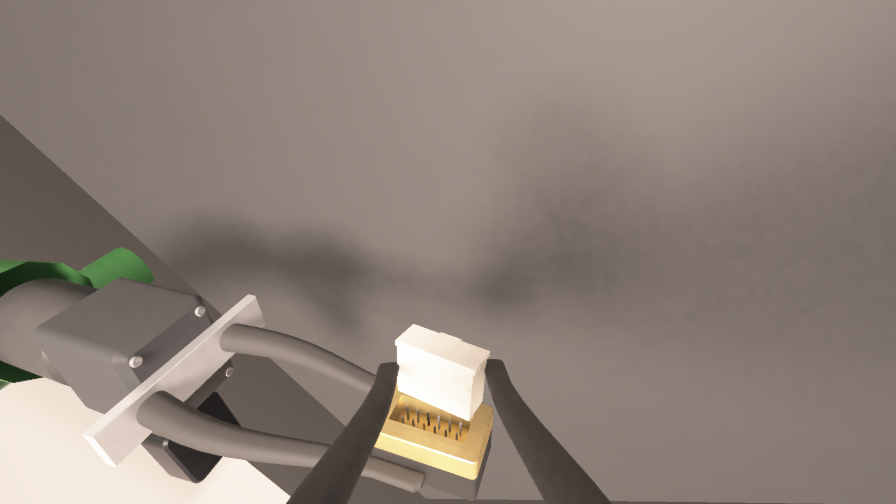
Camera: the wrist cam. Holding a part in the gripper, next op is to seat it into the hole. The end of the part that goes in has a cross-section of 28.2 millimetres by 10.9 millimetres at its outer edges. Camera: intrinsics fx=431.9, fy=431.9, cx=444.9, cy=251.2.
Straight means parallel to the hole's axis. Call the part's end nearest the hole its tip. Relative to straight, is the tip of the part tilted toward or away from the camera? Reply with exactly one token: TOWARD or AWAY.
TOWARD

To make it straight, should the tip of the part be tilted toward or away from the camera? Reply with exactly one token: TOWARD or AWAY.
AWAY

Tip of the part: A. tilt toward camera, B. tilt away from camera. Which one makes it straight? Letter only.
B

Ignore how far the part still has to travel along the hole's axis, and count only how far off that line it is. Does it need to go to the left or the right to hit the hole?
left

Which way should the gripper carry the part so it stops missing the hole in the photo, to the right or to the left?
It should carry it to the left.

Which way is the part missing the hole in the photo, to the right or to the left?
It's missing it to the right.

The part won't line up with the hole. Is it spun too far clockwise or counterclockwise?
It's spun 9° too far clockwise.

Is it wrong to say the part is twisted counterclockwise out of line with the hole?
Yes

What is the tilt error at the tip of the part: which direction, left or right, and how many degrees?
Left, 4°

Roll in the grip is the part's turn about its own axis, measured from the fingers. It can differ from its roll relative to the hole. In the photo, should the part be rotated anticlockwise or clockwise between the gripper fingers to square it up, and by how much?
It should be rotated 30° anticlockwise between the fingers.

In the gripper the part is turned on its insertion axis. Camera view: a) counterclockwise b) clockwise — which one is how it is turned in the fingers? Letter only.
b

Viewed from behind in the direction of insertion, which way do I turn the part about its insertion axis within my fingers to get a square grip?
Anticlockwise

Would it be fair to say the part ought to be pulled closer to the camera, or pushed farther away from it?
pulled

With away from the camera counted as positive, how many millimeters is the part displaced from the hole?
1.7 mm

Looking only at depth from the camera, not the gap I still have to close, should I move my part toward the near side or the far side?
Toward the near side.
